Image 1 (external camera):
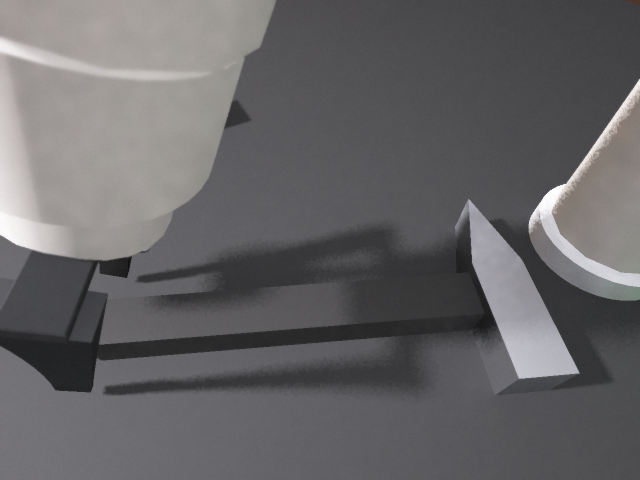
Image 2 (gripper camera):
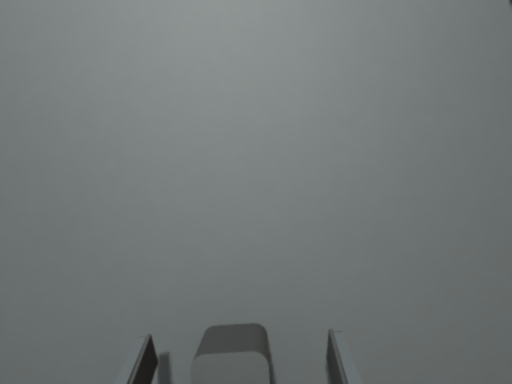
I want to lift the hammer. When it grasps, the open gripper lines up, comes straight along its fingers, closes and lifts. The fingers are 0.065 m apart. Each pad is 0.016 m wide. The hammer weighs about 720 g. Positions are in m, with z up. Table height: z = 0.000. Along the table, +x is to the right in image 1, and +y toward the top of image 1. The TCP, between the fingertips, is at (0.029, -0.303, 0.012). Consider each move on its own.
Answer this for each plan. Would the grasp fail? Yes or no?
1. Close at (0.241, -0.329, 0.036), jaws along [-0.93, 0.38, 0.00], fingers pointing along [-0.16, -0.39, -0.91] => Yes
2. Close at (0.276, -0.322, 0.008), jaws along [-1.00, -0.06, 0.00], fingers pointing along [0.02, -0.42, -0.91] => No
